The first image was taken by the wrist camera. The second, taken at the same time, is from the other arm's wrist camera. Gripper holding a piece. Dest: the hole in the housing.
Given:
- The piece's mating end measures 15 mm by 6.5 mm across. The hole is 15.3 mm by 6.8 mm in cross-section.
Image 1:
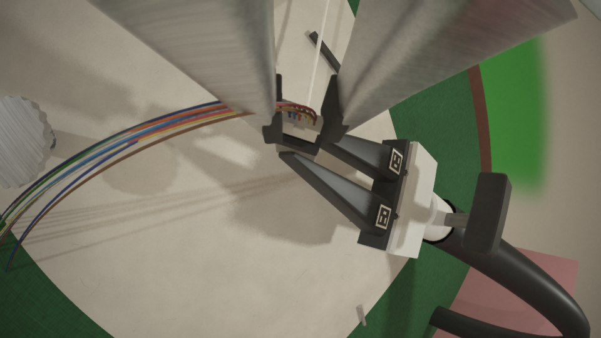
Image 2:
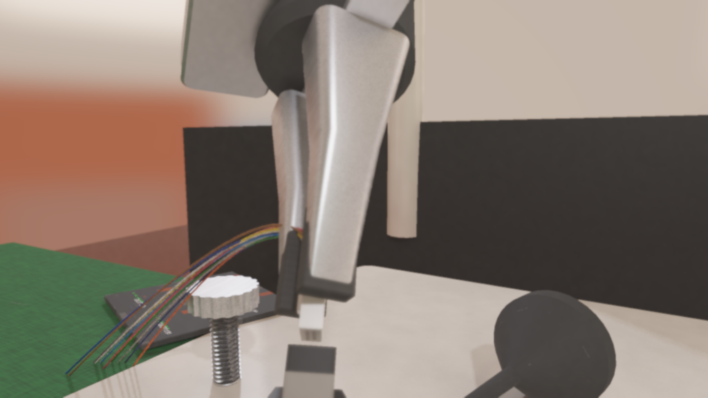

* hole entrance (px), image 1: (300,133)
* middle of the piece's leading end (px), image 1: (300,131)
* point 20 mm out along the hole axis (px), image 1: (303,115)
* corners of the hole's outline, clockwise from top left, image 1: (287,121), (318,131), (313,144), (282,134)
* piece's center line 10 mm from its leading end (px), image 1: (301,122)
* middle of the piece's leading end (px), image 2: (310,335)
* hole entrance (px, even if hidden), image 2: (312,354)
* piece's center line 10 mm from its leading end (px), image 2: (314,302)
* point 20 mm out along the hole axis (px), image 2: (318,287)
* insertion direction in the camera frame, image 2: [-0.05, 0.87, -0.50]
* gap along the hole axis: 5 mm
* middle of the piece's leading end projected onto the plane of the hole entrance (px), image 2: (309,353)
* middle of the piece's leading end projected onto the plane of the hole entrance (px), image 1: (299,135)
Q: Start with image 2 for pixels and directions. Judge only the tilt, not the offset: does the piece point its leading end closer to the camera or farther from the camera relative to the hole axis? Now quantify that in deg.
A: 0.2° farther
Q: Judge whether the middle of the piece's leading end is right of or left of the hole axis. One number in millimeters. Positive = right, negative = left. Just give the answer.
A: -1
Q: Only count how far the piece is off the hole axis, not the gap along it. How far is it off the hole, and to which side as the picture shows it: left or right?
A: 1 mm to the left
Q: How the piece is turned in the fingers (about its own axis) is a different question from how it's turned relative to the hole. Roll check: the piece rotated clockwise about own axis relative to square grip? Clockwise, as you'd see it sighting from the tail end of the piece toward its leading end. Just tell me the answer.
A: yes
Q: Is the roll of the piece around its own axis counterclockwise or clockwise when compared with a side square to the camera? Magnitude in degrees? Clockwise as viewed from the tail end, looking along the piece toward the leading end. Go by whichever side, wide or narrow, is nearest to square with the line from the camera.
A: 2.2° clockwise
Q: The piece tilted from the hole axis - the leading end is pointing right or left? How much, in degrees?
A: 0.1° left
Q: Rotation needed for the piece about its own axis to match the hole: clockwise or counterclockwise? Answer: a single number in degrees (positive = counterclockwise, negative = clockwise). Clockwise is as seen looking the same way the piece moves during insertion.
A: 0.0
